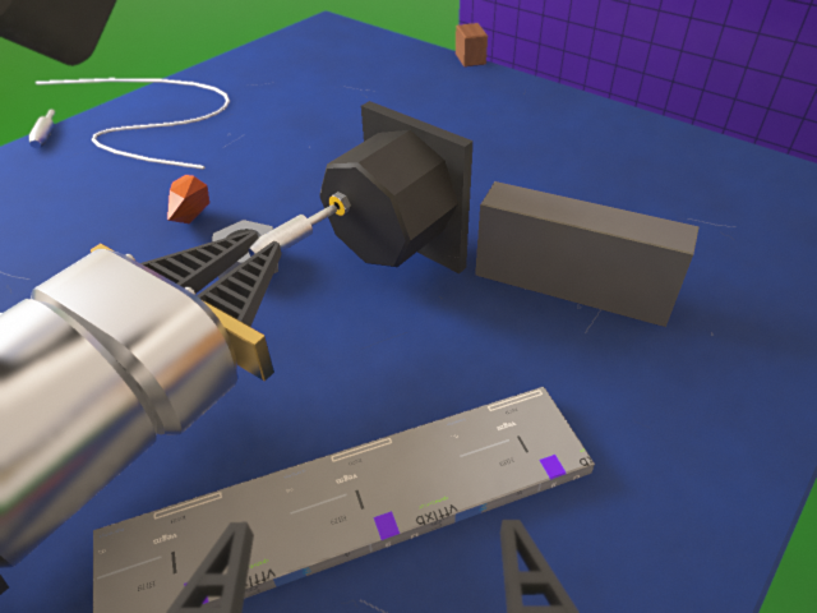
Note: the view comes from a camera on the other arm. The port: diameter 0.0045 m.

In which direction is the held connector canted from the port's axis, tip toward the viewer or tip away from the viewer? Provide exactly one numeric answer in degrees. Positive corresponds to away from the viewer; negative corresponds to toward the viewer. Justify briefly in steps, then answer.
If it were straight, the held connector would be seen about 57° from end-on
It's seen about 61° from end-on
Its rear end leans 61 - 57 = 4° away from the viewer, so its tip points toward the viewer
So: -4

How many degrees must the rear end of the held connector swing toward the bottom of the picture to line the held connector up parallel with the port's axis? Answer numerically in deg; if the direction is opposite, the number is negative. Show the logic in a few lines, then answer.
Tip at [335, 208]
30 mm back along its center line: [284, 236]
If it were straight, that would be at [288, 239]
The difference has a component of 4.1 px toward the top of the picture
At about 2.26 px/mm, that's 4.1 / 2.26 = 1.8 mm
Its rear end leans asin(1.8 / 30) = 3° that way, so its tip points toward the bottom of the picture
So: 3
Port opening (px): [336, 205]
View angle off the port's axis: 57 degrees
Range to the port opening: 30.8 cm
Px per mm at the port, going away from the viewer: 1.1
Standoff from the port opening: 1.9 mm
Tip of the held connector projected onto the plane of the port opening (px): [338, 206]
